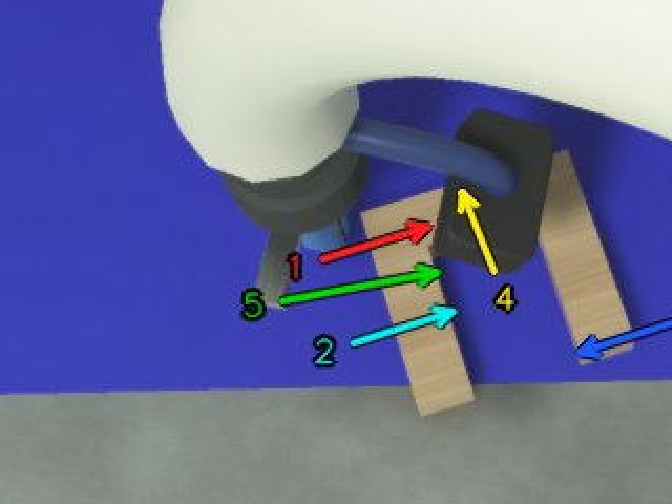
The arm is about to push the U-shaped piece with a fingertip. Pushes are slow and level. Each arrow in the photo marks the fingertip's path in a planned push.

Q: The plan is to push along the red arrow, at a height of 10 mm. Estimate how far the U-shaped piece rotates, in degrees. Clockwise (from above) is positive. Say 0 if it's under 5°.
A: 17

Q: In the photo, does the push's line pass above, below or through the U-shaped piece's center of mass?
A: Above it

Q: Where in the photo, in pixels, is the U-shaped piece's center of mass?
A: (491, 265)

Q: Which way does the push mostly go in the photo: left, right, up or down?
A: right
